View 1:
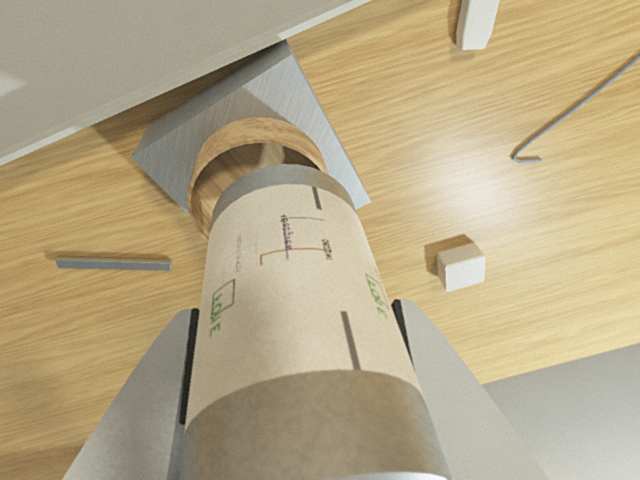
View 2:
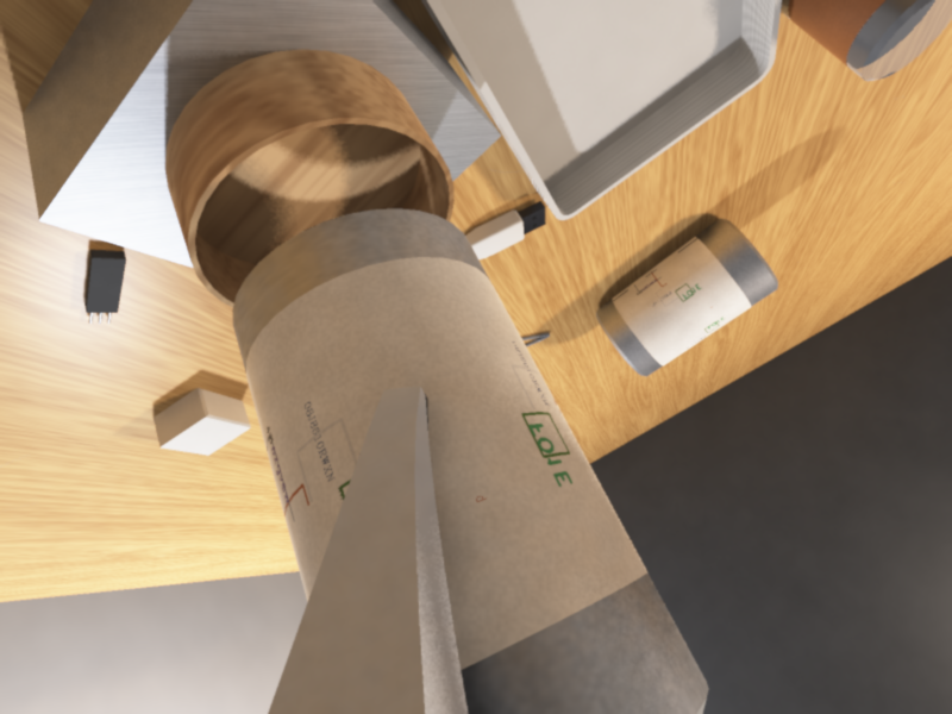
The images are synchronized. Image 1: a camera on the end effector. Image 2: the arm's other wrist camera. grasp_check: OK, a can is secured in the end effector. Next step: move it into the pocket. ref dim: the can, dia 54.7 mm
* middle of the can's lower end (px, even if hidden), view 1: [285, 224]
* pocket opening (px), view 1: [263, 208]
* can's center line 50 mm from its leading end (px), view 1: [297, 334]
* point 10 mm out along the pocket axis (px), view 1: [264, 222]
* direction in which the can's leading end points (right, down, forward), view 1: [-0.14, -0.66, 0.74]
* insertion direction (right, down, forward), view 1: [-0.15, -0.62, 0.77]
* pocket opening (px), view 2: [334, 236]
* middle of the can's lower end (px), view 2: [359, 293]
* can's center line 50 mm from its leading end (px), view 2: [442, 498]
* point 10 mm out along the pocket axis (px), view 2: [349, 269]
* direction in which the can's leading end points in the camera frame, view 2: [-0.40, -0.82, 0.41]
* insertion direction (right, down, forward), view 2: [-0.44, -0.80, 0.41]
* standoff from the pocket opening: 11 mm
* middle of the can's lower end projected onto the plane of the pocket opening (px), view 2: [342, 257]
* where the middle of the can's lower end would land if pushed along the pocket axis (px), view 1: [283, 208]
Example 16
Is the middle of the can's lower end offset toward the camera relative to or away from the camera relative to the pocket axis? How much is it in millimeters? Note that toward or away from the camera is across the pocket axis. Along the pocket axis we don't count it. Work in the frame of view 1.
away, 1 mm
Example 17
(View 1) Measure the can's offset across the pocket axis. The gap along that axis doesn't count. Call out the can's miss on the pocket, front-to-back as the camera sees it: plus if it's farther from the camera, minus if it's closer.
+1 mm
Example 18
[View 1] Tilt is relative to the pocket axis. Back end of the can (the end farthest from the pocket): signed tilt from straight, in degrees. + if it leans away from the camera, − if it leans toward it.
2.4°
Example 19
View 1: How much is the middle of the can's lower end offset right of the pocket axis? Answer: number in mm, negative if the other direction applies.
8
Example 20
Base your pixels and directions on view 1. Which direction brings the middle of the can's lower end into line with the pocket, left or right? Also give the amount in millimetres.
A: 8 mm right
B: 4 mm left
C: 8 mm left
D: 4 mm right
C
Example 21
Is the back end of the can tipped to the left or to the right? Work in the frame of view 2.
left
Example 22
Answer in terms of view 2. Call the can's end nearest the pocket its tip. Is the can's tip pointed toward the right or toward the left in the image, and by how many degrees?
Toward the right, 2.4°
